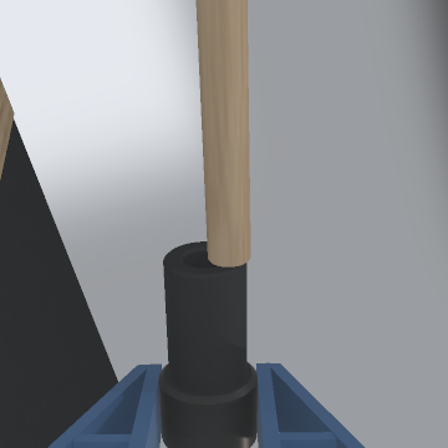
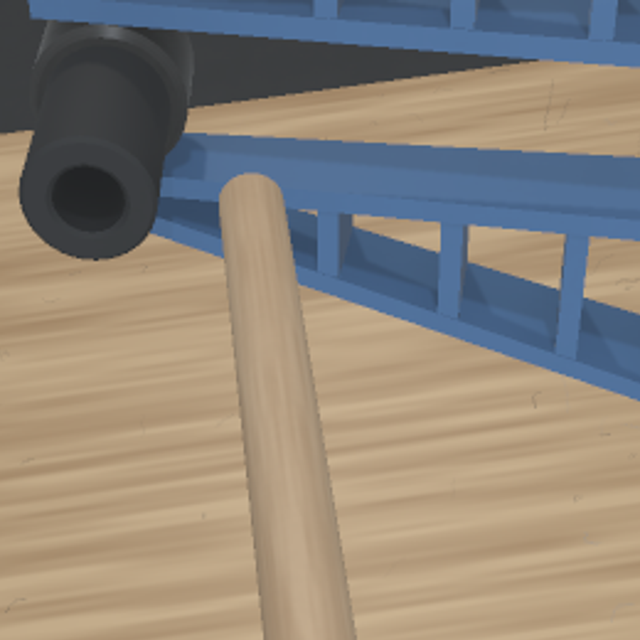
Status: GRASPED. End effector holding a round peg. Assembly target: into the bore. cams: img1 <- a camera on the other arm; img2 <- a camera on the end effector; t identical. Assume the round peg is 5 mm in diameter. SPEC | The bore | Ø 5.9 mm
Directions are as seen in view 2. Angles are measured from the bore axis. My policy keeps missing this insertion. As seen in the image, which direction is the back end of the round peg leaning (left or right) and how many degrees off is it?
Right, 5.2 degrees
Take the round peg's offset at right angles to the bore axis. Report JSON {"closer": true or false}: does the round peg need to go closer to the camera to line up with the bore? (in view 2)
{"closer": false}
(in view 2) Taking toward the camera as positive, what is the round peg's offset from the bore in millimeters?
6 mm
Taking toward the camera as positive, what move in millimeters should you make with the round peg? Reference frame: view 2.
-6 mm
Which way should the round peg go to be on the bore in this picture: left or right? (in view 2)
left
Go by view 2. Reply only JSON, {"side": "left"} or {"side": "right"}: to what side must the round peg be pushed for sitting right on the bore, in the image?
{"side": "left"}
